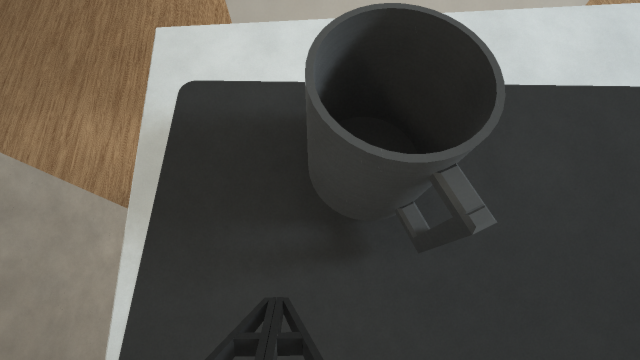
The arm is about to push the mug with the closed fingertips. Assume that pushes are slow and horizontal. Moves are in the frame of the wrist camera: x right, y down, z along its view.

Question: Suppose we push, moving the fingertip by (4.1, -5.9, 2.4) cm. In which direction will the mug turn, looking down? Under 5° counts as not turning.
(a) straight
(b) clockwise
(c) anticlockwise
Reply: a

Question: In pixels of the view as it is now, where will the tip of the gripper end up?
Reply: (379, 142)

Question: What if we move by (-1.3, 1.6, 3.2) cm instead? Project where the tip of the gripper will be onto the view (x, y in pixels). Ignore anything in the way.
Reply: (259, 308)
